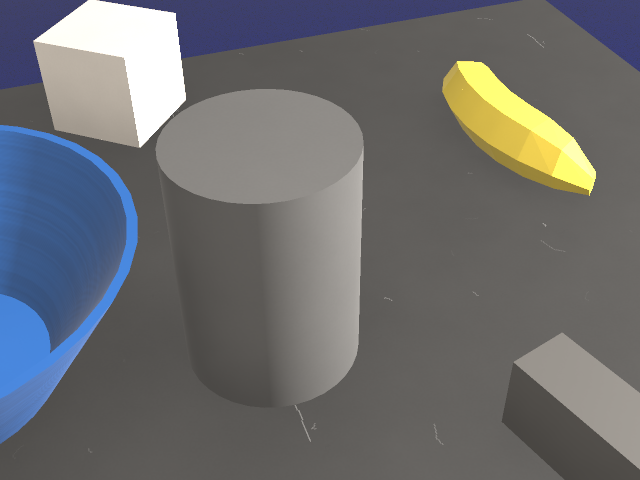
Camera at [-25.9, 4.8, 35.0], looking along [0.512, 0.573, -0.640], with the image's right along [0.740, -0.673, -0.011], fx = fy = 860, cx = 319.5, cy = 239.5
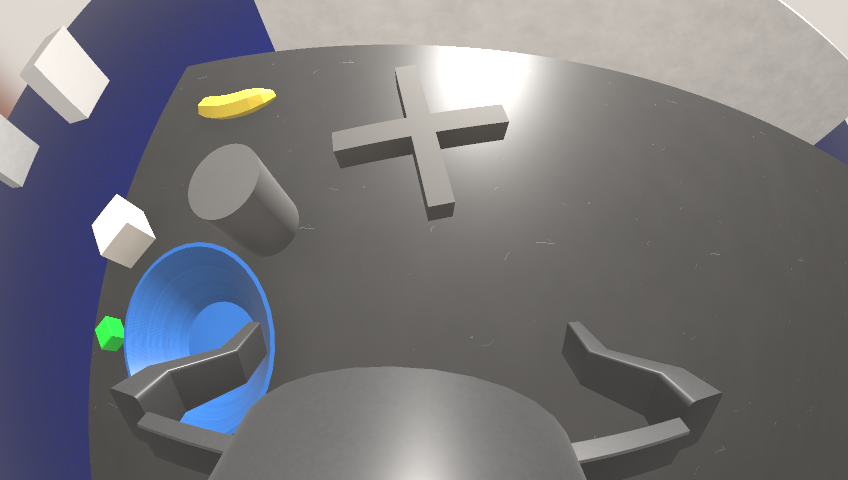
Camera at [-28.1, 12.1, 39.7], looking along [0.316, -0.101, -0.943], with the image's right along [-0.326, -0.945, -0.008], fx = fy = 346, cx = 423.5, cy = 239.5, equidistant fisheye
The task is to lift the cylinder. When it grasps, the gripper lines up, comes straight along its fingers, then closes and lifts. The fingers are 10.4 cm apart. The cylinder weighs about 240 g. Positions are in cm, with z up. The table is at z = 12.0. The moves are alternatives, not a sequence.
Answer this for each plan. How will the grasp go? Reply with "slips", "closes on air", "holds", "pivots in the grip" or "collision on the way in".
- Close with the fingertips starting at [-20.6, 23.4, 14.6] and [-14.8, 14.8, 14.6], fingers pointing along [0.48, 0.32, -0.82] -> collision on the way in
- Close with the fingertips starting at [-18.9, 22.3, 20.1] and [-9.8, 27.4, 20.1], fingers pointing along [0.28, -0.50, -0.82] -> slips
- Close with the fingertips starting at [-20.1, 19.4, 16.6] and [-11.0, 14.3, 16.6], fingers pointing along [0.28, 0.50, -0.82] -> closes on air
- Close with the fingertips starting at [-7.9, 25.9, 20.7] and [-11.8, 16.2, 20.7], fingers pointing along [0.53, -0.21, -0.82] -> slips
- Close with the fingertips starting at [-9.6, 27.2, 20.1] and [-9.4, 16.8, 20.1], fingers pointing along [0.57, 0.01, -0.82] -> slips
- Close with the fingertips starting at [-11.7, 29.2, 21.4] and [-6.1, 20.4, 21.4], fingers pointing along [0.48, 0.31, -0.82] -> closes on air
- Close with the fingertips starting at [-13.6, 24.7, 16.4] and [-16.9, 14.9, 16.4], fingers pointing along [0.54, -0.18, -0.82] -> collision on the way in
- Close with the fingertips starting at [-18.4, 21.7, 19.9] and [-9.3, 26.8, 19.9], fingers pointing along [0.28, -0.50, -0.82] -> slips
